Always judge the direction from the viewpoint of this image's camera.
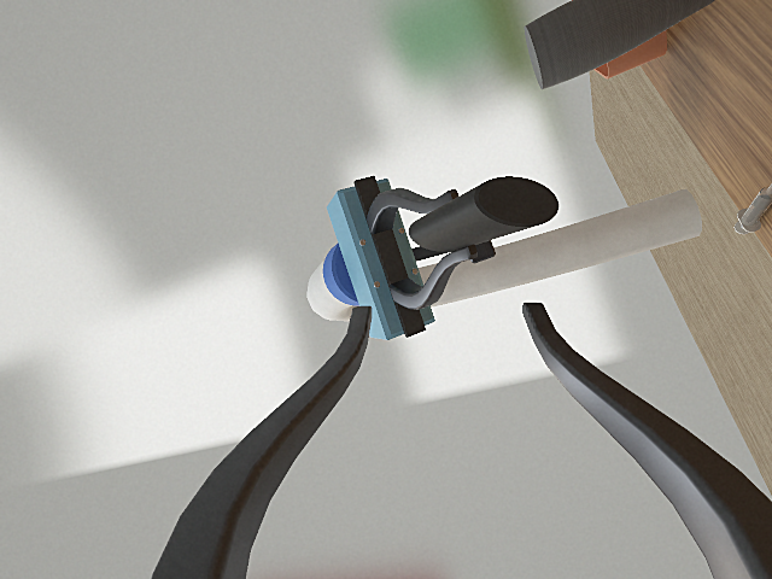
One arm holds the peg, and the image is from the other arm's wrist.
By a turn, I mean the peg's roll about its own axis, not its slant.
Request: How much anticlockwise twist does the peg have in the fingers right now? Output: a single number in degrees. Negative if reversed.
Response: -18
